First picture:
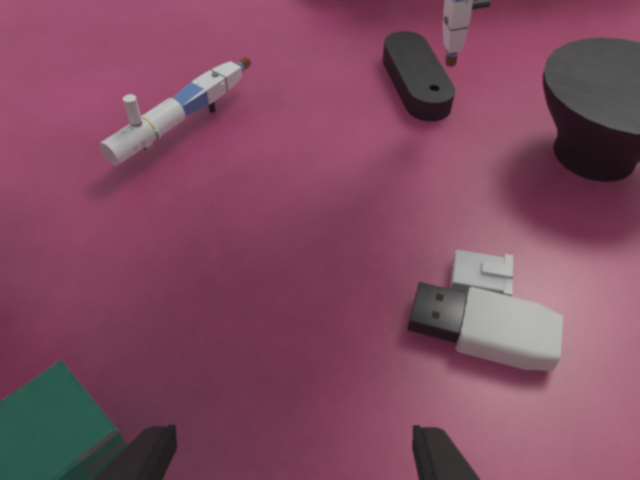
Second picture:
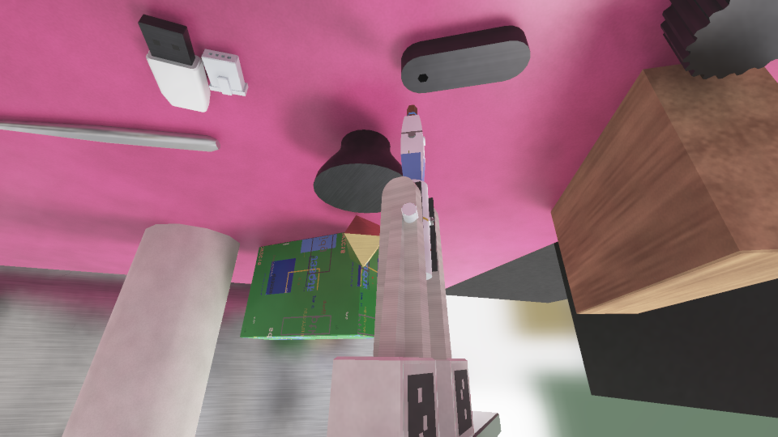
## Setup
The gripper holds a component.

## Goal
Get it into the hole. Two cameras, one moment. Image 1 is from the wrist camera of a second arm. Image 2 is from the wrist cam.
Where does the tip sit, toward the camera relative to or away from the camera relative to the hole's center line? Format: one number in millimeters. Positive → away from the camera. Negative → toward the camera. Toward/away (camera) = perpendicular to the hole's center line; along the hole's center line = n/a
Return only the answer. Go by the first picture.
-3.1

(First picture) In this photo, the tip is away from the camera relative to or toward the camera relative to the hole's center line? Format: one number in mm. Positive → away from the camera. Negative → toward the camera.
-3.1

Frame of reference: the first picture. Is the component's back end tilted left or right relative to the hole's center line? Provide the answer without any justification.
left

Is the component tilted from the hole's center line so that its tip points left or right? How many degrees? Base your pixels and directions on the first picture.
right, 4°
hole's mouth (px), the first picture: [434, 88]
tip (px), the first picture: [450, 63]
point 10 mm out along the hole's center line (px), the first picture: [439, 61]
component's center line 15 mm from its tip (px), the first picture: [456, 18]
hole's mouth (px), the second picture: [423, 78]
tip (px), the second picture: [412, 108]
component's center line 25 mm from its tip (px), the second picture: [413, 166]
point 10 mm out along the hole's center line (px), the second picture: [424, 99]
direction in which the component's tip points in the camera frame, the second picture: [0.02, -0.86, 0.51]
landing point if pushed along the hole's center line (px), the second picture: [411, 84]
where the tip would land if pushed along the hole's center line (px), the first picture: [444, 95]
